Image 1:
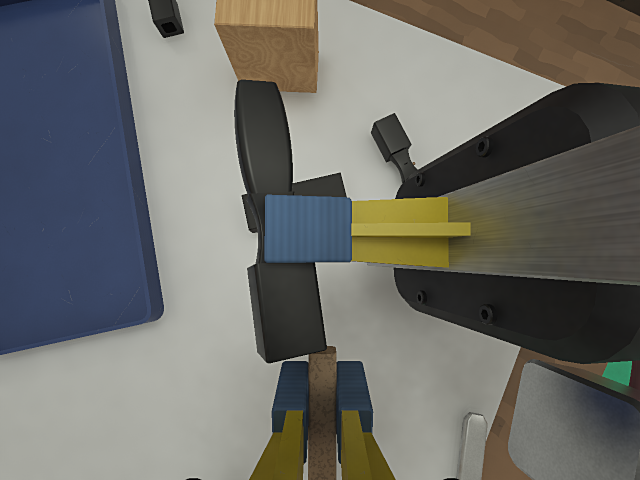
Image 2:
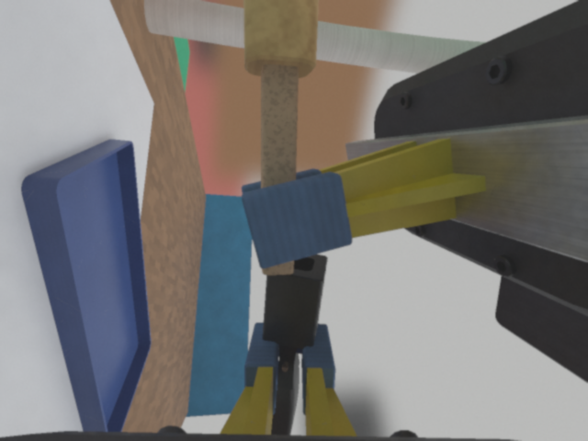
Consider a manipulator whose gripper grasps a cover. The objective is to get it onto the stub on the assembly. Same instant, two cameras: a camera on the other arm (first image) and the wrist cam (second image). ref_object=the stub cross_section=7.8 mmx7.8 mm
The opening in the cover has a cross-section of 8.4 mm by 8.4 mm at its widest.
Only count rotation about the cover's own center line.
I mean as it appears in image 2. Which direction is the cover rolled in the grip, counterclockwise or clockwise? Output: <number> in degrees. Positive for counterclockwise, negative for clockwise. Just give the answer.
-10

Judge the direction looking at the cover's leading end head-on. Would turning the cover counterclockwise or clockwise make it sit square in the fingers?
counterclockwise

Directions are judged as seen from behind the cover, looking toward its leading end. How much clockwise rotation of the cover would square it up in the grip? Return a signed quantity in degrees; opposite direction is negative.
+10

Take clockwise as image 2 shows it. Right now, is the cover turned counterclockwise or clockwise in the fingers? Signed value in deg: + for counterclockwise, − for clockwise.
-10
